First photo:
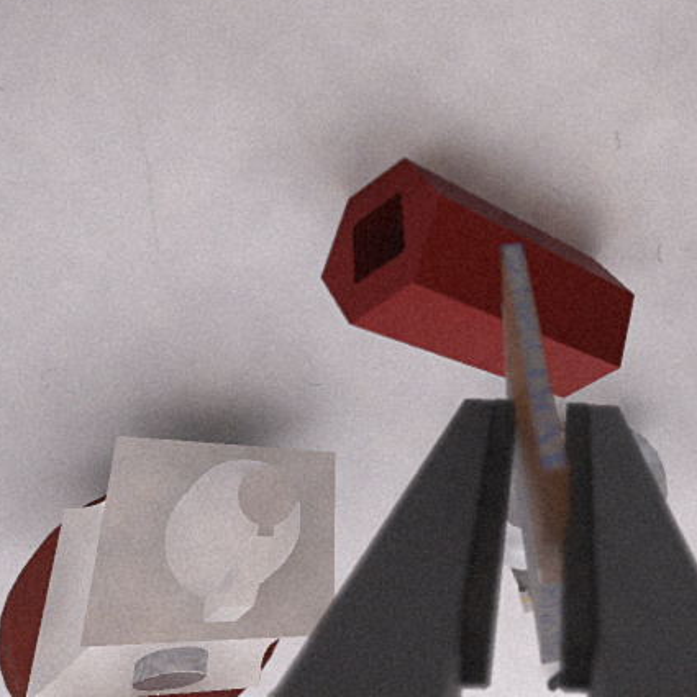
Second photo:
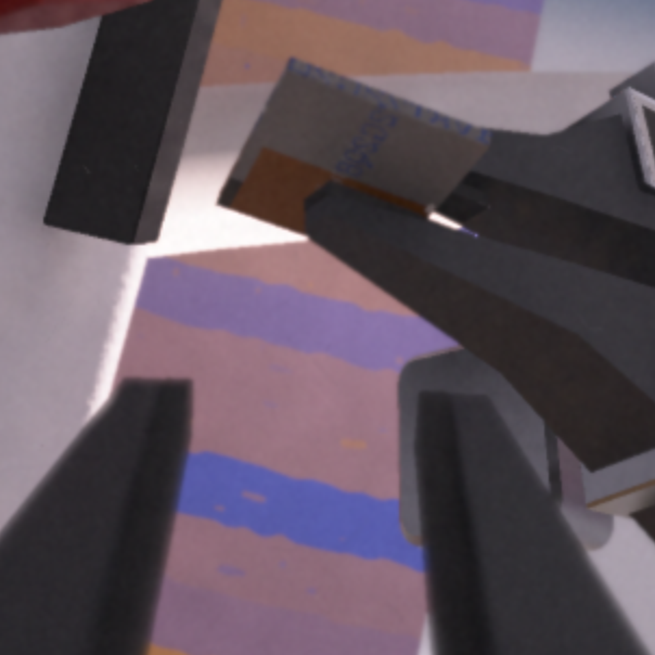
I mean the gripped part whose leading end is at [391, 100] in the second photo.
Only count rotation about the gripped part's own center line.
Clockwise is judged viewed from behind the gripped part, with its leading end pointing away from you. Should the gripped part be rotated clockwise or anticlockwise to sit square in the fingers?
clockwise
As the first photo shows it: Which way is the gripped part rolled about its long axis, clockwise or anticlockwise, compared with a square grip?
anticlockwise
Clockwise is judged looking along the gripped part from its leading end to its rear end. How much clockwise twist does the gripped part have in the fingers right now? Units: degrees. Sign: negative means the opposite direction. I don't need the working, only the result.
12
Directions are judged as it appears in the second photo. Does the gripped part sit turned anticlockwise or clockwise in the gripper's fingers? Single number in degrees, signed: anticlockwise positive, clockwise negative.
-12
